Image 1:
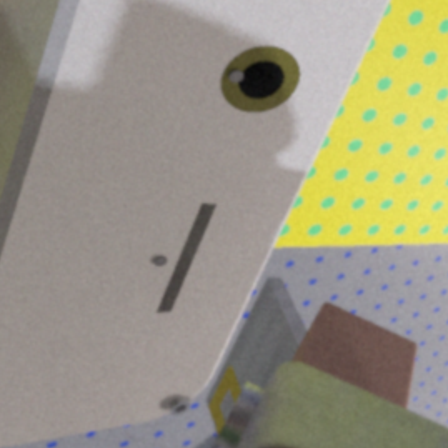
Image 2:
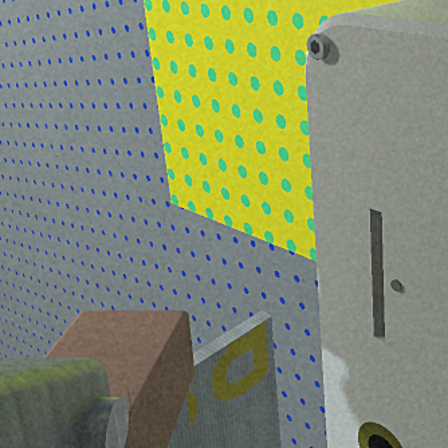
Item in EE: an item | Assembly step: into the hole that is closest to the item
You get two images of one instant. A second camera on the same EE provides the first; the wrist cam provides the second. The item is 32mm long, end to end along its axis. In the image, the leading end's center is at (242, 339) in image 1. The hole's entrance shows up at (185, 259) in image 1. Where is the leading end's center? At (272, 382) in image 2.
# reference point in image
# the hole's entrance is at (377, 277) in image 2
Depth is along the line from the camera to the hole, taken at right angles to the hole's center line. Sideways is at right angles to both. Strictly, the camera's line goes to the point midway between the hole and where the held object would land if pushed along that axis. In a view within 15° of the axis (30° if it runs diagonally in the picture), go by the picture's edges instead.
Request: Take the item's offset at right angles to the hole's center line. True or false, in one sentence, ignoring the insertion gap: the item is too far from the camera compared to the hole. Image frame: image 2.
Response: True, it is too far from the camera.

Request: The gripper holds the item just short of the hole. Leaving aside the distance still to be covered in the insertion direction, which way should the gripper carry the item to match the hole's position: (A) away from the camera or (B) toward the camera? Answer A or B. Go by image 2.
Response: B

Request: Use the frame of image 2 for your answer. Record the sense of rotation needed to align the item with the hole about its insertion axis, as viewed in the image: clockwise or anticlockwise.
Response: anticlockwise
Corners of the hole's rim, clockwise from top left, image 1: (201, 203), (217, 203), (170, 312), (155, 313)
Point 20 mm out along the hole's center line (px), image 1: (218, 349)
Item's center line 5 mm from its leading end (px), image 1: (252, 365)
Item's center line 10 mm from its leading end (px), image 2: (218, 422)
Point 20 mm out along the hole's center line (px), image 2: (290, 334)
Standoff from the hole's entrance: 23.9 mm
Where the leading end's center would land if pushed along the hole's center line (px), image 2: (377, 308)
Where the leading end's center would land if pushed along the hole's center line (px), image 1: (199, 231)

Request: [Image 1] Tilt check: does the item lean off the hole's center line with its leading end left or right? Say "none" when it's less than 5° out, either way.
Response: none
